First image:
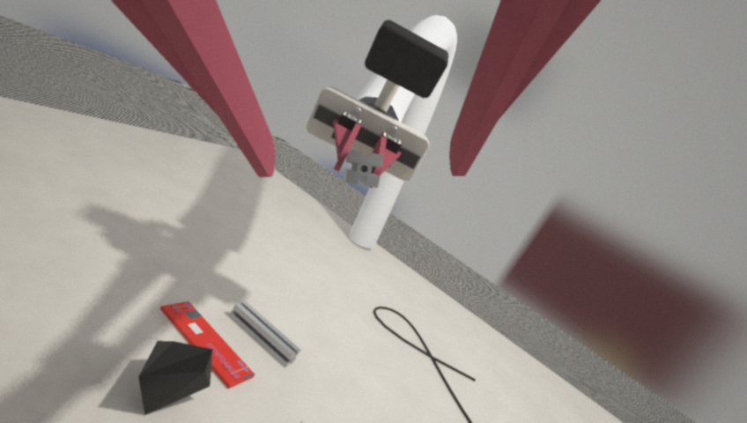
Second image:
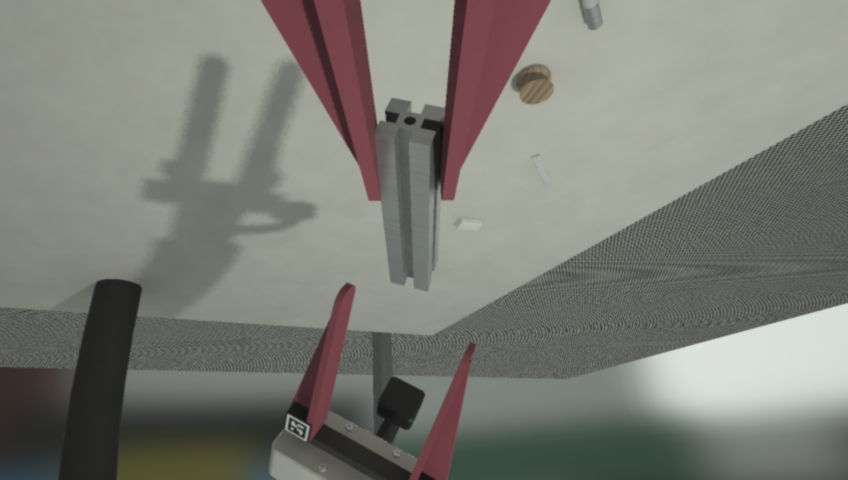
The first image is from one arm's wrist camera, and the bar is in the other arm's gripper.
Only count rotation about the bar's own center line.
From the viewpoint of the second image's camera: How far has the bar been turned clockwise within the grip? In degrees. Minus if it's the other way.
17
